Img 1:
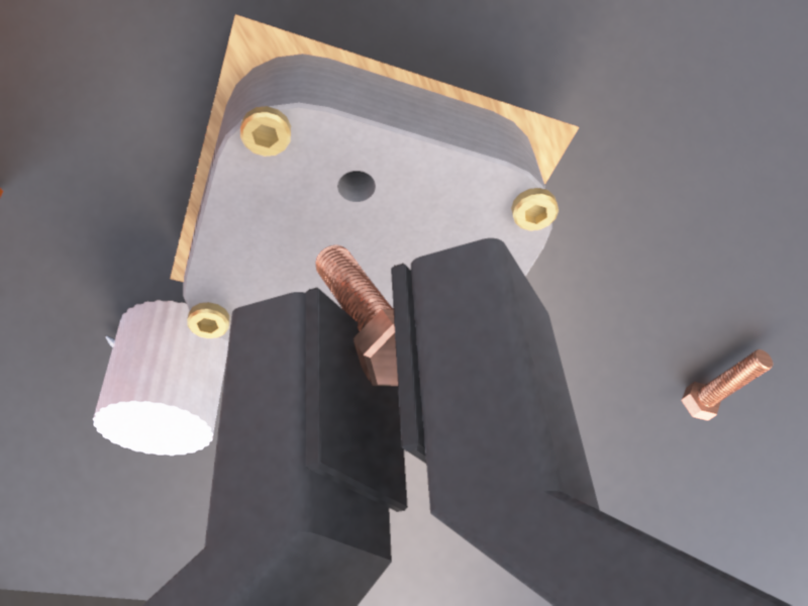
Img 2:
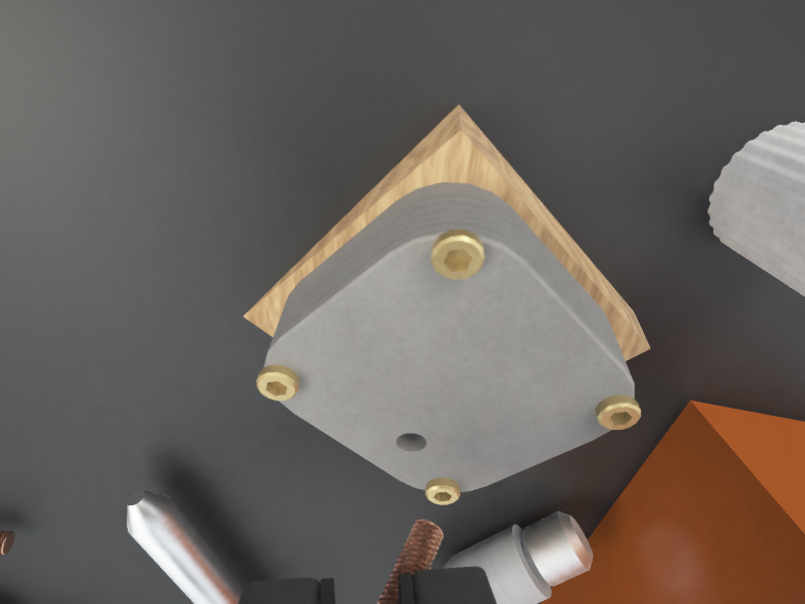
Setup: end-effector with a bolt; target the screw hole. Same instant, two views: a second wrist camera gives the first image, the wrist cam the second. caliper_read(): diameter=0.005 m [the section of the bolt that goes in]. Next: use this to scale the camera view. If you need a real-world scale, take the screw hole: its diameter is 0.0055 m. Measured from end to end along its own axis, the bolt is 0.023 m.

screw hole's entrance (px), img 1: (356, 186)
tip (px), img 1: (332, 261)
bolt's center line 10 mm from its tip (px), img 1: (360, 299)
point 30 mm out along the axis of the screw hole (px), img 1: (360, 335)
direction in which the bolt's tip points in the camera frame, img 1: [-0.39, -0.49, 0.78]
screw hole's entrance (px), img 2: (411, 442)
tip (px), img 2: (429, 528)
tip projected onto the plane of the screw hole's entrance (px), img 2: (430, 445)
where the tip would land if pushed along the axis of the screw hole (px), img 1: (333, 192)
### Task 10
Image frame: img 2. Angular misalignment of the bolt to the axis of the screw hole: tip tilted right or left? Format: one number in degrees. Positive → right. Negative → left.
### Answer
22
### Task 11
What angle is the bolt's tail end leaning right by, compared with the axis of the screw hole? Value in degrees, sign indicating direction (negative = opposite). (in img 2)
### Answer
-22
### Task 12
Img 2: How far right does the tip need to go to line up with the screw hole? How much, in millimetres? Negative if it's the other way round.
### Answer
-3
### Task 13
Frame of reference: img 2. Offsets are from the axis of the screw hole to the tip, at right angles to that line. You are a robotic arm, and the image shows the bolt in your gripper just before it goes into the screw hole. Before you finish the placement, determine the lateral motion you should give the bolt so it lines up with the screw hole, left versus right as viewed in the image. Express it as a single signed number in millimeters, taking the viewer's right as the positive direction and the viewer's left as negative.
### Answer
-3 mm
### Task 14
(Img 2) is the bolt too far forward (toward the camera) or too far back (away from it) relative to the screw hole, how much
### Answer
too far back, 1 mm
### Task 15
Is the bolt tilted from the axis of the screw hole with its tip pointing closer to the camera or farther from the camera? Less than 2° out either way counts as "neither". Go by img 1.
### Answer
farther
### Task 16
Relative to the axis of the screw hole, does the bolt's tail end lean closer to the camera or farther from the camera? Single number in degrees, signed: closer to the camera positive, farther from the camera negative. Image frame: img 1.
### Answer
11
